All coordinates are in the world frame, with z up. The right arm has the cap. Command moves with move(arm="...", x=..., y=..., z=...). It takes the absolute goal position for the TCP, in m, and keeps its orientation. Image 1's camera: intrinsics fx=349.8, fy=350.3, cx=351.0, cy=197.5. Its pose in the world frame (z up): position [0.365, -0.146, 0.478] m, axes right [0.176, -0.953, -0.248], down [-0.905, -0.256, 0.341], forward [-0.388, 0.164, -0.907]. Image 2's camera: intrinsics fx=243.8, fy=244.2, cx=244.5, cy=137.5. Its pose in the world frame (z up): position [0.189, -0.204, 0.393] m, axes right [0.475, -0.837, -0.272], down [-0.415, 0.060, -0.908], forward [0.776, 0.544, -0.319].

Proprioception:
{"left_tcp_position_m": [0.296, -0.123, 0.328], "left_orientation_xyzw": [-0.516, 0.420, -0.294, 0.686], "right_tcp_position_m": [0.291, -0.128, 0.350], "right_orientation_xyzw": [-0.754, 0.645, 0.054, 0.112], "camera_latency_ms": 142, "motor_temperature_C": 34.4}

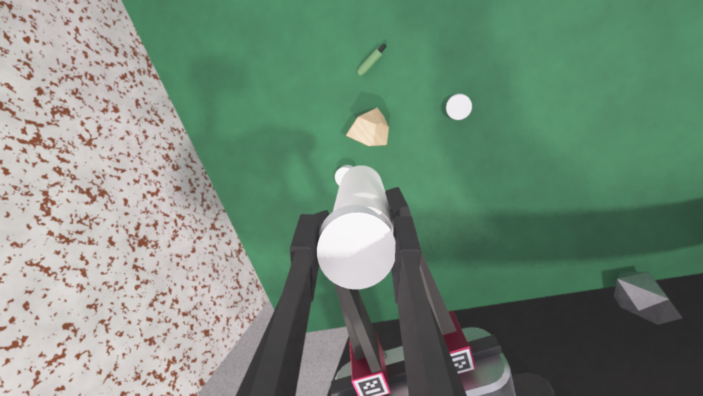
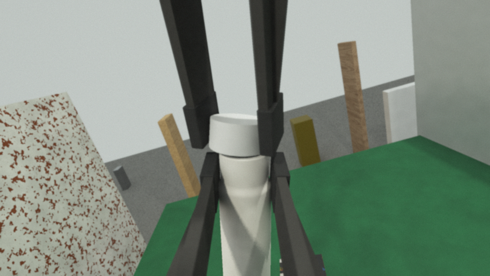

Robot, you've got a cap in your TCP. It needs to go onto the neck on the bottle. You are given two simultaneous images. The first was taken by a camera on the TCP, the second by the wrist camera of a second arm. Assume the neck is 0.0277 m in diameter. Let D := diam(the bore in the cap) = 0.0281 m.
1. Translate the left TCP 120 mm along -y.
move(arm="left", x=0.296, y=-0.243, z=0.328)
